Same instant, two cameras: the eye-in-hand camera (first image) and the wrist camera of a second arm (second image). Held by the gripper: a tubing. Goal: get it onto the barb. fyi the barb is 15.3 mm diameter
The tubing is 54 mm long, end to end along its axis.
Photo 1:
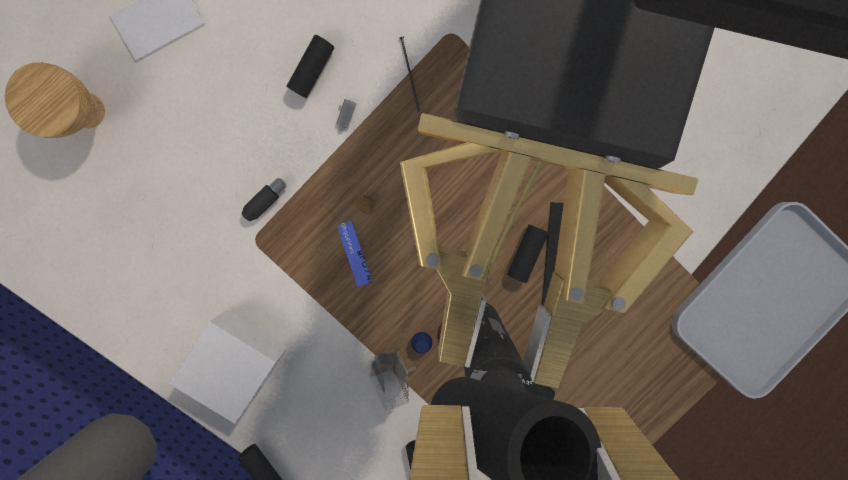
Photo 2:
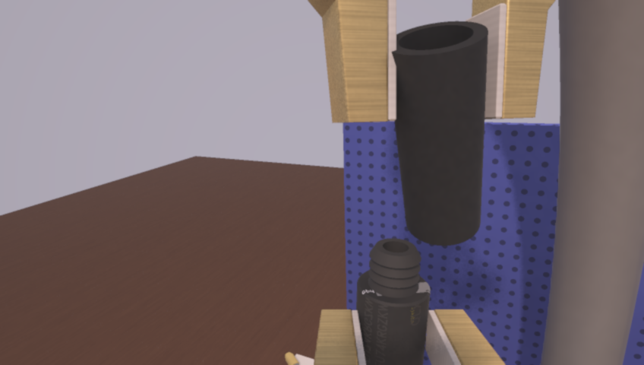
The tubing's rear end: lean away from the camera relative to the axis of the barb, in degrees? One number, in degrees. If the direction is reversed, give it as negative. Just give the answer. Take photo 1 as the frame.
-12
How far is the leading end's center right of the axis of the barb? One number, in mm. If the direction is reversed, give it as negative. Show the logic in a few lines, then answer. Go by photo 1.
Leading end at (462, 413), barb at (506, 404)
Gap along the axis ≈ 7.3 mm
Pushed straight on, it lands at (461, 402)
Its miss has a component of 43.4 px left
Scale that way ≈ 3.16 px/mm
Offset = 43.4 / 3.16 = 13.7 mm
=> -13.7
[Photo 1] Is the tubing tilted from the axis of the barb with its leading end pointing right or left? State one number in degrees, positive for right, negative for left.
-20
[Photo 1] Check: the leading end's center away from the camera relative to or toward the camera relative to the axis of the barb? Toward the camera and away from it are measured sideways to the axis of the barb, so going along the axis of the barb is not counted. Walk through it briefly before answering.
Photo 1: leading end at (462, 413), barb at (506, 404)
Photo 2: leading end at (442, 220), barb at (395, 246)
Let g be the gap along the axis, d the offset away from photo 1's camera, and s the offset to the right in photo 1
s ≈ -13.7 mm
In photo 1 it looks -1.5 mm out along the axis: 0.43 g + 0.9 d + 0.09 s = -1.5
In photo 2 it looks 9.0 mm out along the axis: 0.9 g + 0.33 d - 0.27 s = 9.0
Solving: g = 7.3 mm, d = -3.8 mm
=> Toward
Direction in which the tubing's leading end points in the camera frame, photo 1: [-0.27, 0.17, 0.95]
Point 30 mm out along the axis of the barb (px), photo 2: (402, 147)
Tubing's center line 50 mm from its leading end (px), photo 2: (435, 55)
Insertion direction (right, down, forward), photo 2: [-0.01, 0.96, 0.28]
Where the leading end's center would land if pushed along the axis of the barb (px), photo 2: (439, 242)
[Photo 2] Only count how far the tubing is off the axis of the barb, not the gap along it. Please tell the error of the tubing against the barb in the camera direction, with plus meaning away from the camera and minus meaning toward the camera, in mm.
+6.5 mm
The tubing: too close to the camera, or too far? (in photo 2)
Too far
